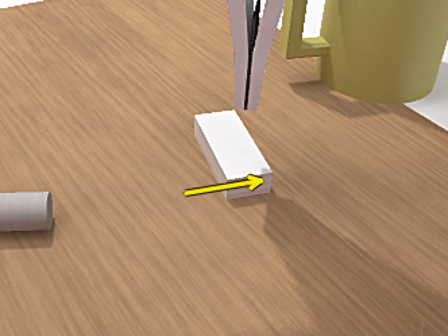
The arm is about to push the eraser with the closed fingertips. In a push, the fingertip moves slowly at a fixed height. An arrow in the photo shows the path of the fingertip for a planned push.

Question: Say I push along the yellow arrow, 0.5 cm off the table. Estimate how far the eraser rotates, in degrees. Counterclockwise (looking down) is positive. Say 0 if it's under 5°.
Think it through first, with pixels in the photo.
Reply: The push goes from (186, 193) to (260, 180).
In the photo, it goes mostly right.
The center of mass is at (230, 151).
The push's line passes below the center of mass.
Pushing right, below the center of mass, turns it counterclockwise.
Answer: 43
